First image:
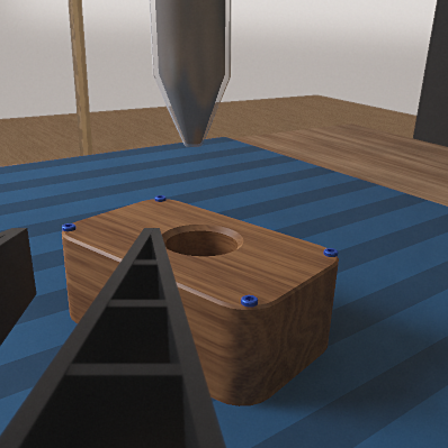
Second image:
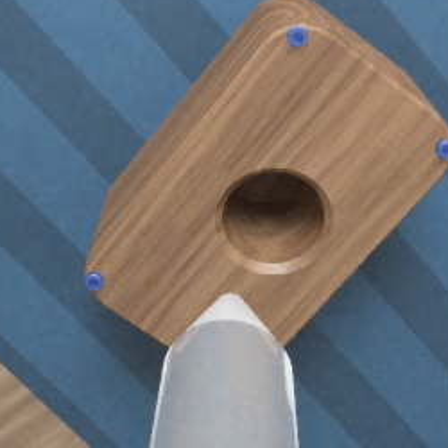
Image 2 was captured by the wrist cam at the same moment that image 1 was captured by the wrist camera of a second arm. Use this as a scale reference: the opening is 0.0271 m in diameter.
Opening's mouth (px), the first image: (201, 239)
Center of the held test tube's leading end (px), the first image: (193, 144)
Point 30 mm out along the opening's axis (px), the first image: (203, 160)
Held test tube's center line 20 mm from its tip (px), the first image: (192, 80)
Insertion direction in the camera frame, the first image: [-0.04, 0.90, 0.43]
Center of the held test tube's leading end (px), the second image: (230, 305)
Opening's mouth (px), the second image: (274, 222)
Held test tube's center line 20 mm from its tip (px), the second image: (227, 371)
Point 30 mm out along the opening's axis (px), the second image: (284, 292)
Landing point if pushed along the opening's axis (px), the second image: (227, 213)
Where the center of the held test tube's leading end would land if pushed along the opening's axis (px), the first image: (192, 252)
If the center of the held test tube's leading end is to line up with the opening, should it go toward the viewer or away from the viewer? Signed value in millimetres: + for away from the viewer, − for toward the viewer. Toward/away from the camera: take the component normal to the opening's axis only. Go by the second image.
+4
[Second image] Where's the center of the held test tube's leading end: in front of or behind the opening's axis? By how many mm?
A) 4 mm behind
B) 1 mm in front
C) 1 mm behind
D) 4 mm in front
D
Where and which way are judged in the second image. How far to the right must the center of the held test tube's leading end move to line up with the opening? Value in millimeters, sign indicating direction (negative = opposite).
+12
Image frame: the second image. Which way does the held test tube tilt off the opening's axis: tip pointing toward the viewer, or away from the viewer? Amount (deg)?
Away, 2°
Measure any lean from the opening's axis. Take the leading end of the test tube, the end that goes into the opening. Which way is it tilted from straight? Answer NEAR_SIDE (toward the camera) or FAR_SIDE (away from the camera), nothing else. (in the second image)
FAR_SIDE
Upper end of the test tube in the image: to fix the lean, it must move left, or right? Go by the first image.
right
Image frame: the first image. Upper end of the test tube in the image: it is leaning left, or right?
left
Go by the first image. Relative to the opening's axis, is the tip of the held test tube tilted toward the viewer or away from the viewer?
Away
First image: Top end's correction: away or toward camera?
away
